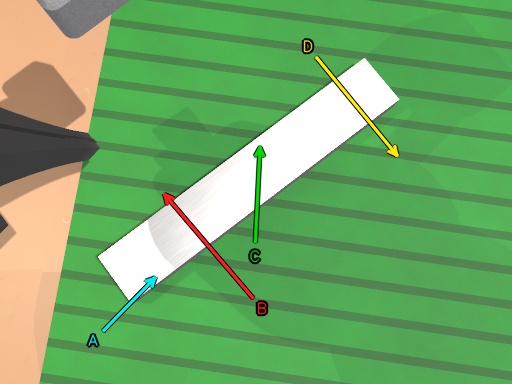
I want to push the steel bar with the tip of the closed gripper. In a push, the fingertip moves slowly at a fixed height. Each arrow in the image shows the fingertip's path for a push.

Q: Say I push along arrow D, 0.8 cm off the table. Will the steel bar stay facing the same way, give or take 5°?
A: No.
